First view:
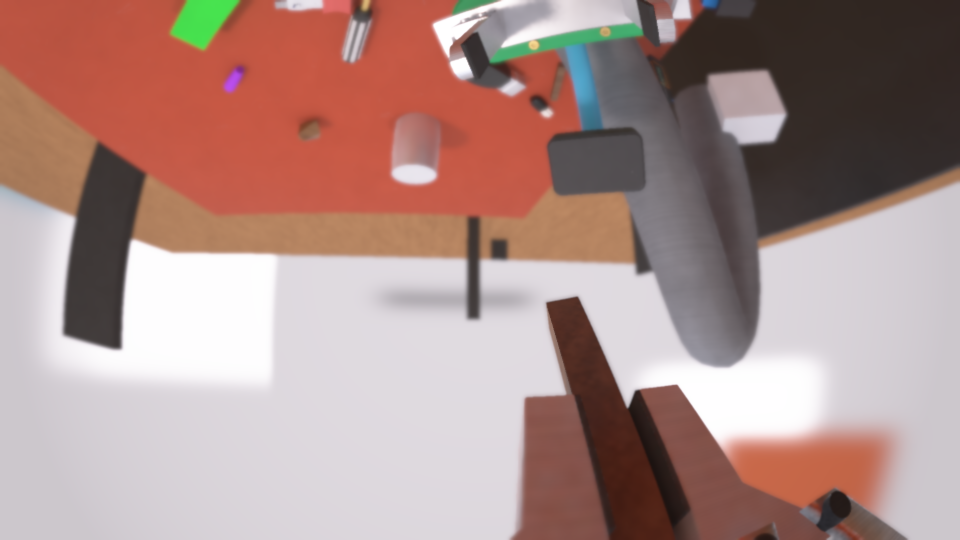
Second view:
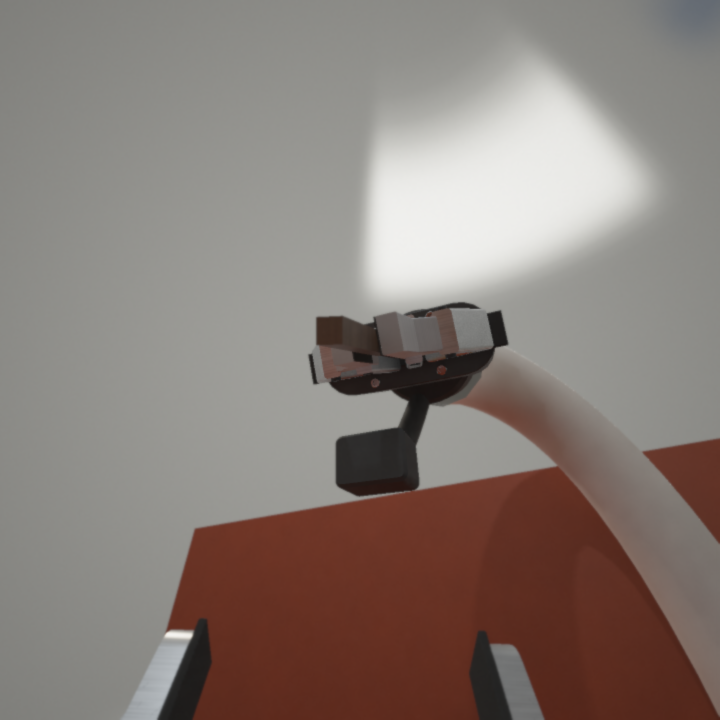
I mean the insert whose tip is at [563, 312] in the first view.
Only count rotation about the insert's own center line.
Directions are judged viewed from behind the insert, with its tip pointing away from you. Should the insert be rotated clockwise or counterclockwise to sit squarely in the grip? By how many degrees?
11° clockwise

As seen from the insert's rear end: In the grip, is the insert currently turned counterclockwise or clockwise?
counterclockwise

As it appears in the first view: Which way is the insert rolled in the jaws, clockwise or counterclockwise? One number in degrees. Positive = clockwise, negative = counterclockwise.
-11

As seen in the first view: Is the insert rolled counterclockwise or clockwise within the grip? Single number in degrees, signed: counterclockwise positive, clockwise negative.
11
